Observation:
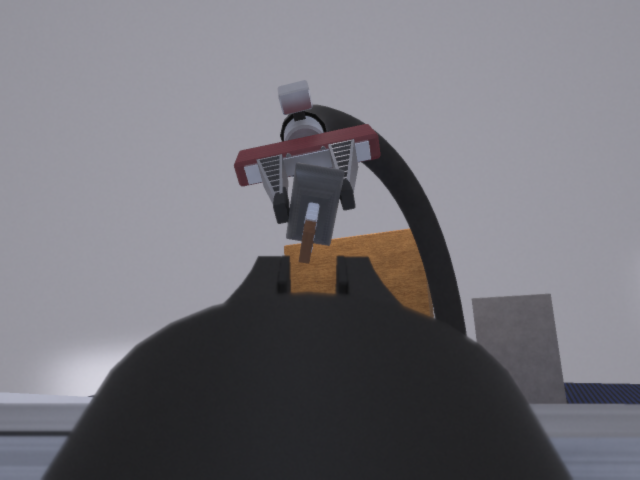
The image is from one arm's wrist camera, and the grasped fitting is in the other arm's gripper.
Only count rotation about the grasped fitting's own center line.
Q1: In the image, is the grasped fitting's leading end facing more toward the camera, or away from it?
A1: toward
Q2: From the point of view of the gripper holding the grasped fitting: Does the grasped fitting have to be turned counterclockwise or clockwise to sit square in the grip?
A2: clockwise
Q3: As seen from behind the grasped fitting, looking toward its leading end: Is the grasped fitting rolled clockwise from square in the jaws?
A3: no
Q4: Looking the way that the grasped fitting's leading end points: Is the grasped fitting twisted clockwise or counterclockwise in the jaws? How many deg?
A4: counterclockwise, 20 degrees
